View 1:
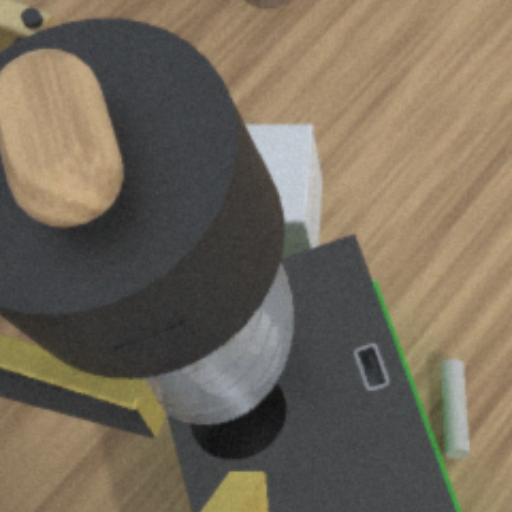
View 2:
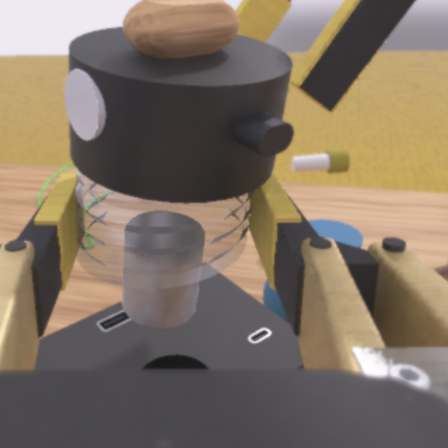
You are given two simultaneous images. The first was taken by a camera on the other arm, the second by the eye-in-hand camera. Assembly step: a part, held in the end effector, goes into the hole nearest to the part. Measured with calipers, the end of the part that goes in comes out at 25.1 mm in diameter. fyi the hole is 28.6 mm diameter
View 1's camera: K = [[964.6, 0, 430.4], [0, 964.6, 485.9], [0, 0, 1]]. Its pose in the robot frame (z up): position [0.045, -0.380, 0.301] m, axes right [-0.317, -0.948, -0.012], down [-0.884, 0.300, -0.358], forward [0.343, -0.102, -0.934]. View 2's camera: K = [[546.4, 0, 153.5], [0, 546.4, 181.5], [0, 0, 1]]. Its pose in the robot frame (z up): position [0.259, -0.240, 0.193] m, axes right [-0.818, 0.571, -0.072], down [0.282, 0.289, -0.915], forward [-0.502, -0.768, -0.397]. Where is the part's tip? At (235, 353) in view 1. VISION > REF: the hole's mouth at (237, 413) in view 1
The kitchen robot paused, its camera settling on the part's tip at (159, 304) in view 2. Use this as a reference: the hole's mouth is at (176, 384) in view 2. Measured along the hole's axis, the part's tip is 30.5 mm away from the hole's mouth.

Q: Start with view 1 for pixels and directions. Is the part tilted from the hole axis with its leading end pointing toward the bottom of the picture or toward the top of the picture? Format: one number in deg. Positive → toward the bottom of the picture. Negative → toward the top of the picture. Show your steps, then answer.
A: Leading end at (235, 353)
50 mm back along its center line: (158, 260)
If it were straight, that would be at (166, 243)
The difference has a component of 15.7 px toward the bottom of the picture
At about 4.16 px/mm, that's 15.7 / 4.16 = 3.8 mm
Its back end leans asin(3.8 / 50) = 4° that way, so its leading end points toward the top of the picture
Answer: -4

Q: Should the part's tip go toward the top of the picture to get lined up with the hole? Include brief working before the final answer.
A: Leading end at (235, 353), hole at (237, 413)
Gap along the axis ≈ 30.5 mm
Pushed straight in, it lands at (265, 401)
Its miss has a component of 10.5 px toward the top of the picture
Scale that way ≈ 3.2 px/mm
Offset = 10.5 / 3.2 = 3.3 mm
Answer: no

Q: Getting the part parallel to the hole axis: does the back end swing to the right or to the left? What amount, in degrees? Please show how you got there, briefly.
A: Leading end at (235, 353)
50 mm back along its center line: (158, 260)
If it were straight, that would be at (166, 243)
The difference has a component of 7.3 px to the left
At about 4.65 px/mm, that's 7.3 / 4.65 = 1.6 mm
Its back end leans asin(1.6 / 50) = 2° that way, so its leading end points to the right
Answer: right, 2 degrees

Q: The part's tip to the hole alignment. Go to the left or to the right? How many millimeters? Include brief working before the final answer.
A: Leading end at (235, 353), hole at (237, 413)
Gap along the axis ≈ 30.5 mm
Pushed straight in, it lands at (265, 401)
Its miss has a component of 27.1 px to the right
Scale that way ≈ 3.41 px/mm
Offset = 27.1 / 3.41 = 7.9 mm
Answer: left, 7.9 mm
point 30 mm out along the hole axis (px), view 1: (204, 366)
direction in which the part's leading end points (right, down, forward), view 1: [0.13, 0.26, 0.96]
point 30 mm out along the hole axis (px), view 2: (175, 318)
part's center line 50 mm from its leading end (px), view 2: (170, 172)
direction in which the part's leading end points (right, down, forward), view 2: [-0.06, 0.88, 0.47]
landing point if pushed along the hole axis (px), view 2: (160, 370)
